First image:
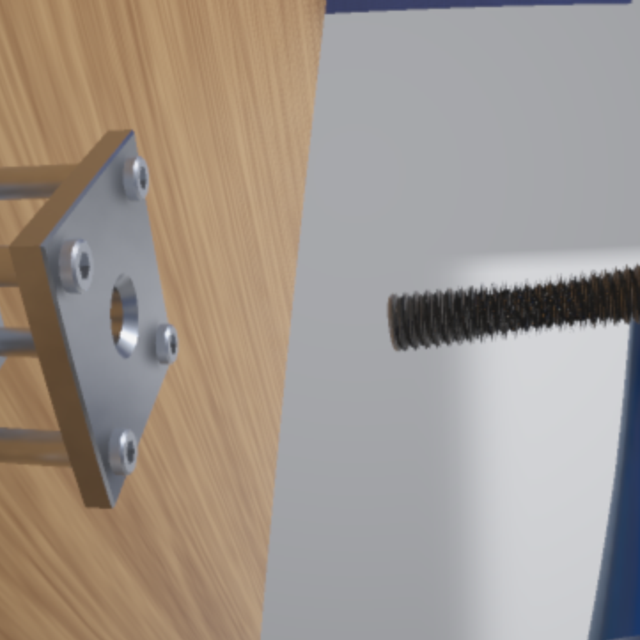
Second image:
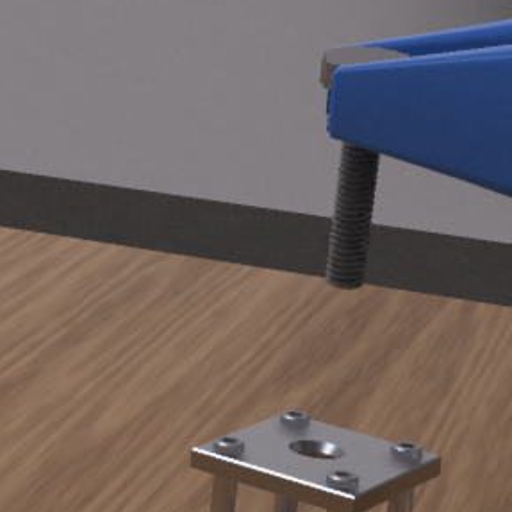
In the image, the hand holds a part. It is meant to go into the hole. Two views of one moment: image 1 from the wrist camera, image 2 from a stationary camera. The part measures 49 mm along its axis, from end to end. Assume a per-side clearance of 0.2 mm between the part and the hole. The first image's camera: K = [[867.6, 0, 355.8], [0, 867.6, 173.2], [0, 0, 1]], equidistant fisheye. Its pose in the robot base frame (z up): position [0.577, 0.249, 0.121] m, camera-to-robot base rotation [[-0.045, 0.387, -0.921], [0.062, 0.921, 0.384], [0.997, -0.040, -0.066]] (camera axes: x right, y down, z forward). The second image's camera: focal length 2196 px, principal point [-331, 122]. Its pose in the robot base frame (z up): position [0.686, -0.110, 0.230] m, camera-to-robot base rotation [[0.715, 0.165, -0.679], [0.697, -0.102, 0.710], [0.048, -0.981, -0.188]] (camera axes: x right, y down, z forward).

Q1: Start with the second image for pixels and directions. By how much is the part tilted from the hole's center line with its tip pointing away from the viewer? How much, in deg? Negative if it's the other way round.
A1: 9

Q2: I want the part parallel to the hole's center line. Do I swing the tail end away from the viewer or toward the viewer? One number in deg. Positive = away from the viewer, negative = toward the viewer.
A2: 9
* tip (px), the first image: [393, 323]
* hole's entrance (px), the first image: [124, 315]
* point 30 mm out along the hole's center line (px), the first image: [341, 312]
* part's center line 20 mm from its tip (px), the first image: [546, 305]
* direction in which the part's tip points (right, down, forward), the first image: [-0.97, 0.13, 0.19]
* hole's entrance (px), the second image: [317, 449]
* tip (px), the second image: [344, 282]
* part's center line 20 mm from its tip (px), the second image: [355, 193]
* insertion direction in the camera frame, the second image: [-0.05, 0.98, 0.19]
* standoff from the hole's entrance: 36.8 mm
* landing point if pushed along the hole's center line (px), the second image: [325, 450]
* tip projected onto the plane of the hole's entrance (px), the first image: [122, 327]

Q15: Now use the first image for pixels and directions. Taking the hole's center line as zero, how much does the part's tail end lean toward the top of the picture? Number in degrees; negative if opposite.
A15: 4
